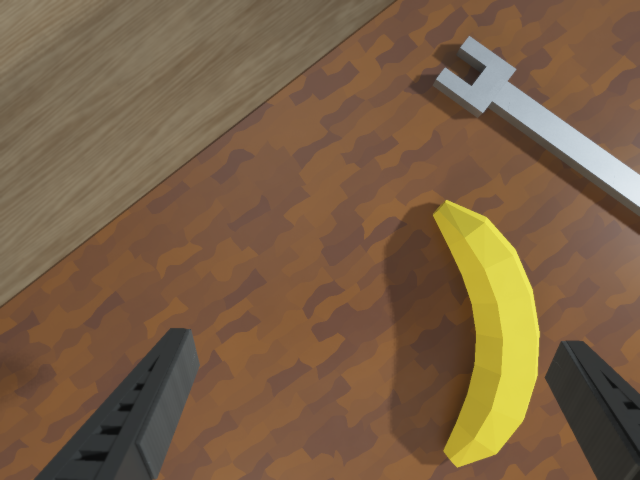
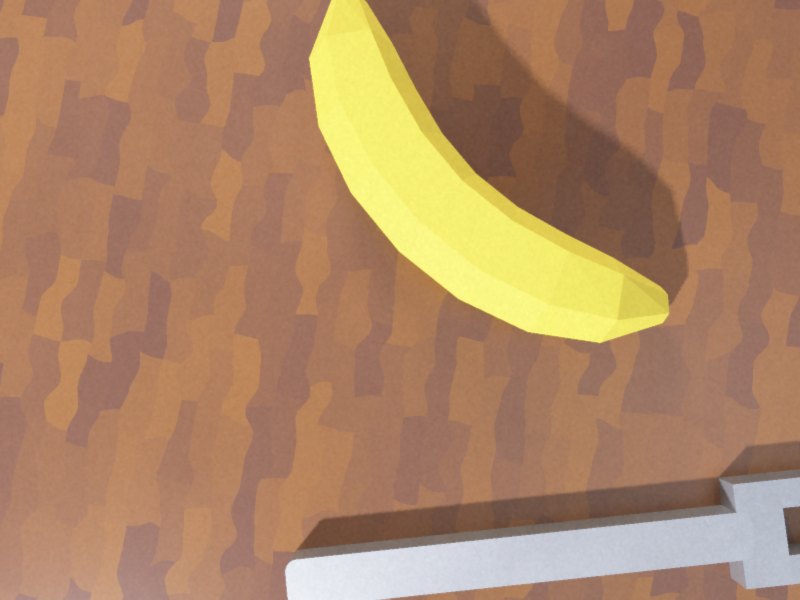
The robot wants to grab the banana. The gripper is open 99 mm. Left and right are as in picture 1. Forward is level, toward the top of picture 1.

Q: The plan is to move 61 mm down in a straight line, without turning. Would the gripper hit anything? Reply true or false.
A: false
